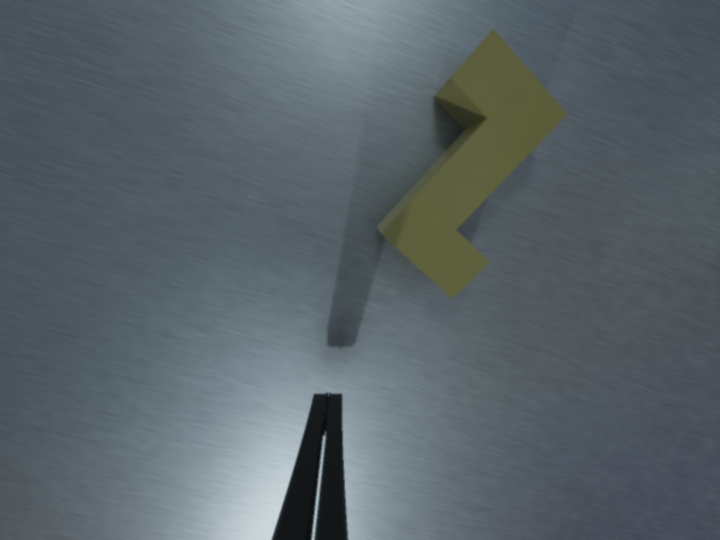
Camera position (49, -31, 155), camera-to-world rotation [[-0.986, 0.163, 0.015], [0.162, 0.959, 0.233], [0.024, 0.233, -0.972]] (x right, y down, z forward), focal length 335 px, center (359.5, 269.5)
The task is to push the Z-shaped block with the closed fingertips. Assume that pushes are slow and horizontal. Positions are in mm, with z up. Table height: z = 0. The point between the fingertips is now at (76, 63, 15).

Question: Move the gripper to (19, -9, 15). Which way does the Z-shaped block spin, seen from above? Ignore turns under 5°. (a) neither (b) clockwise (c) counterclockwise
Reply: a

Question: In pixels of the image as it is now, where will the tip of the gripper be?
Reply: (430, 229)

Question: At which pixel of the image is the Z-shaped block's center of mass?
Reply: (460, 177)

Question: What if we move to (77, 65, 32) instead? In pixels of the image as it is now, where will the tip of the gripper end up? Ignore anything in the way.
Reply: (324, 427)

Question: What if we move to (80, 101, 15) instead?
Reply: (333, 467)

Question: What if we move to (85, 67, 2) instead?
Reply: (314, 394)
